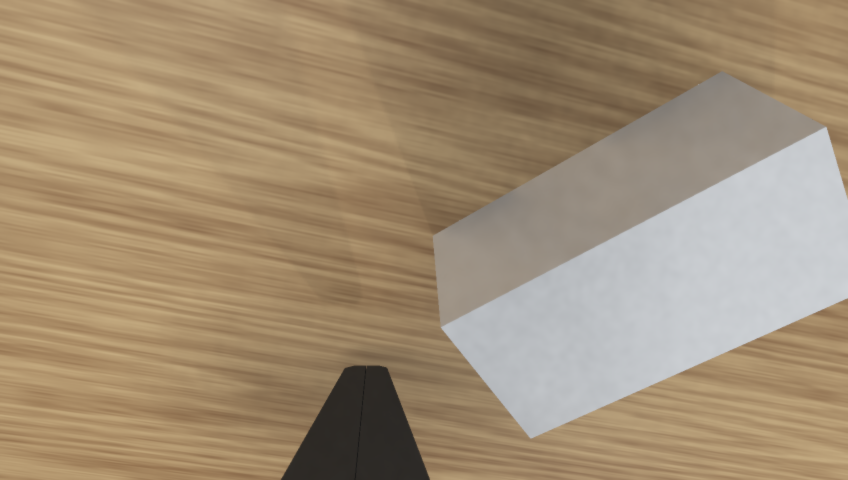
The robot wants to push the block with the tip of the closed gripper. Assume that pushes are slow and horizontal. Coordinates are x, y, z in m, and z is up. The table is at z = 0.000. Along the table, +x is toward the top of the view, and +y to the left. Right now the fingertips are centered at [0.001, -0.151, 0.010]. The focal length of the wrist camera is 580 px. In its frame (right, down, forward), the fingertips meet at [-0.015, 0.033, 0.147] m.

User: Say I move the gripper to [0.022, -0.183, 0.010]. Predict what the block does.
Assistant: It slides along with almost no turn.

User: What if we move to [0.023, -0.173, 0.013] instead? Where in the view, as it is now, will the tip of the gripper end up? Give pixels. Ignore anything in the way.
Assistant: [455, 307]

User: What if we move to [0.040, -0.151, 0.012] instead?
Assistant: [356, 242]

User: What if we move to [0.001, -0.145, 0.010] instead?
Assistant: [340, 371]

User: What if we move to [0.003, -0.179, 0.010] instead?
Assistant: [474, 364]
